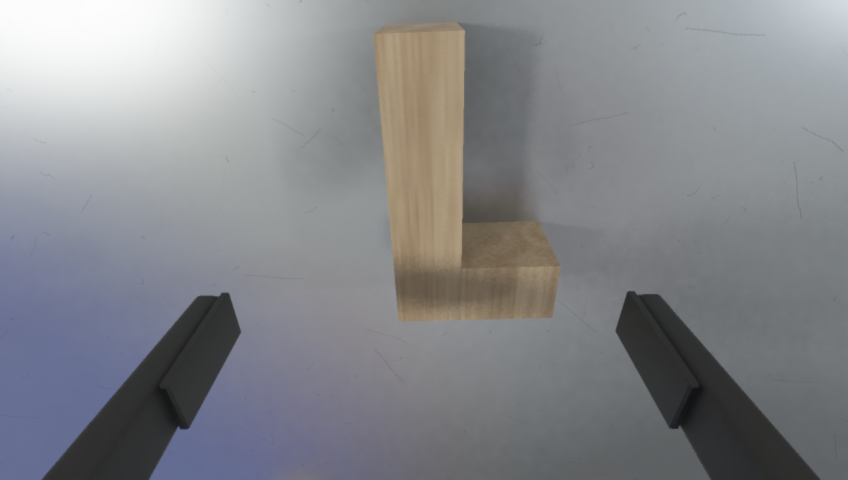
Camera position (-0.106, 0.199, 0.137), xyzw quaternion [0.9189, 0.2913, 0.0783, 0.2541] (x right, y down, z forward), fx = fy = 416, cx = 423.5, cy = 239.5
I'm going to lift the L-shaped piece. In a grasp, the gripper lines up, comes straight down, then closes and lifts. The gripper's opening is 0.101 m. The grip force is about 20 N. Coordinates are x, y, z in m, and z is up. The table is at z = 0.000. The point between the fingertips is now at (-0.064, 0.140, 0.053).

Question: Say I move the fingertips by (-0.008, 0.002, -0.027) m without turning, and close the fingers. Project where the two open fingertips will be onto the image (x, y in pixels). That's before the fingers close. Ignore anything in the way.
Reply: (248, 241) and (573, 239)

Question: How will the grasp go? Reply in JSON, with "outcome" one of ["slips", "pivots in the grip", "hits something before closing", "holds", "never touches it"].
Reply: {"outcome": "holds"}

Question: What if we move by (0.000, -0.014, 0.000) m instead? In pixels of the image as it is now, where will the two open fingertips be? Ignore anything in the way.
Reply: (216, 344) and (580, 343)

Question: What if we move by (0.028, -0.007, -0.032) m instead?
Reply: (337, 299) and (622, 298)

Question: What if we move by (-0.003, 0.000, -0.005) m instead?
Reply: (231, 295) and (604, 293)
